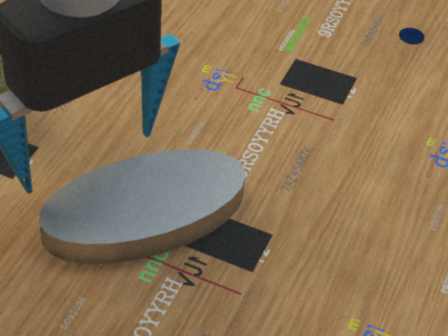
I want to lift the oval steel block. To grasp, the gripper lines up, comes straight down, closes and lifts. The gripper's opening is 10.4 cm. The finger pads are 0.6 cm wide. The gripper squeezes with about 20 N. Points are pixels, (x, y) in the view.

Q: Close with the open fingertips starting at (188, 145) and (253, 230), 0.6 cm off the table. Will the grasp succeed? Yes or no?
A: No
